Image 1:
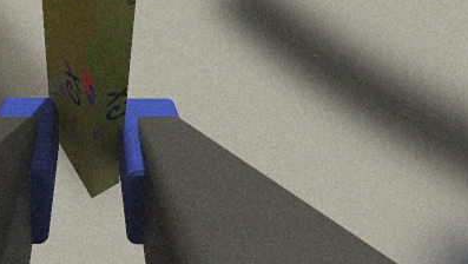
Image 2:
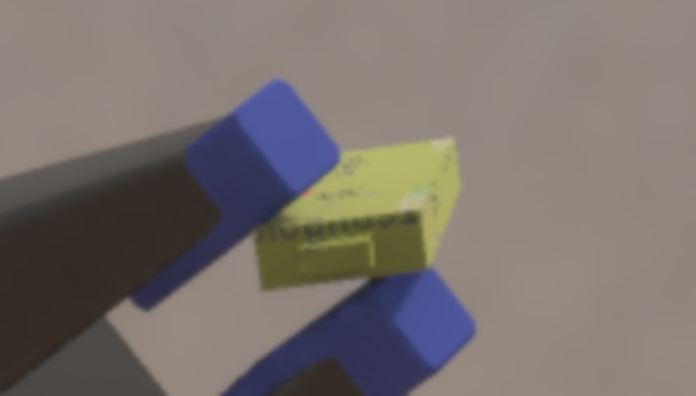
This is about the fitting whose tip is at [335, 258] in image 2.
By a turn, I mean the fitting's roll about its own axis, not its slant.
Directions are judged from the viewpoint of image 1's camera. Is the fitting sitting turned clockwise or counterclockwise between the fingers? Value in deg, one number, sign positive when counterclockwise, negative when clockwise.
+30

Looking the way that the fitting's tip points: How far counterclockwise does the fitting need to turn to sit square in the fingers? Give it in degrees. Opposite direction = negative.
-30
